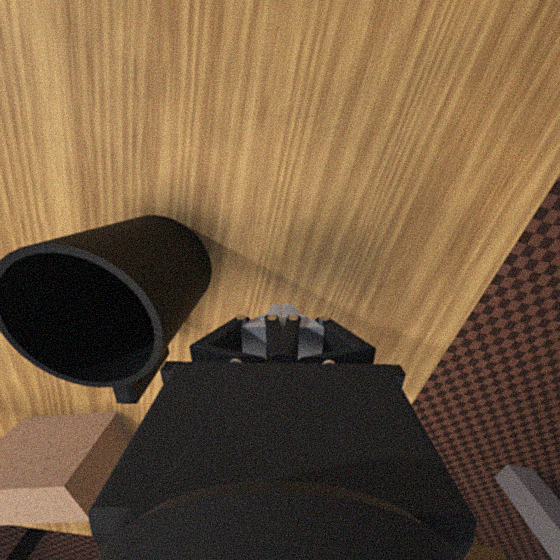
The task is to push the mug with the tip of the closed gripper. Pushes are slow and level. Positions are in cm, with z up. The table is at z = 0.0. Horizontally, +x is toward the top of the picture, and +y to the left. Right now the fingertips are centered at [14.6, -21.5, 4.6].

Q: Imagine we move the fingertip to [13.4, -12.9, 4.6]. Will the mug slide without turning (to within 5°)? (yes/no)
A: no
